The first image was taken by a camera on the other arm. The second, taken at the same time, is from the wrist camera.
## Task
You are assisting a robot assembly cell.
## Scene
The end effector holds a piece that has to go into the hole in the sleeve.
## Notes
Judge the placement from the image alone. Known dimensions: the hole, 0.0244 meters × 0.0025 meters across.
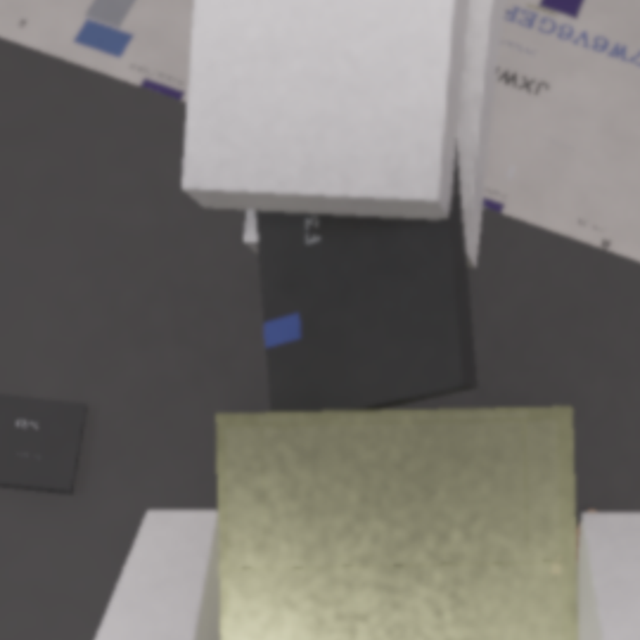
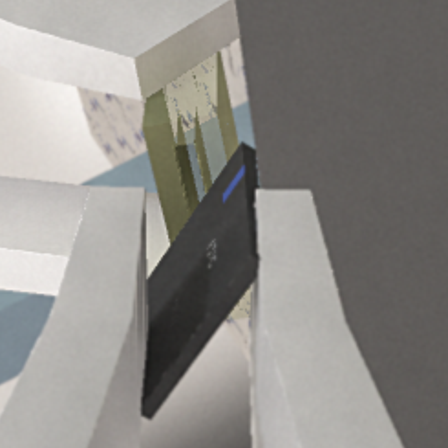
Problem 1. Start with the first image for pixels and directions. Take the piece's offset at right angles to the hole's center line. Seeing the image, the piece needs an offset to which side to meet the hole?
The right

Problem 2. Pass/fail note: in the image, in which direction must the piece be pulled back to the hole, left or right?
Right

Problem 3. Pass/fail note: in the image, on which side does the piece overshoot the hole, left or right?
Left

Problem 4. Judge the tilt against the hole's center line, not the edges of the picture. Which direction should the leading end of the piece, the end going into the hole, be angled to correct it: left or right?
left

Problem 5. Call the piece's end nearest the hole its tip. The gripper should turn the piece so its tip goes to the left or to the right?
So the tip goes to the left.
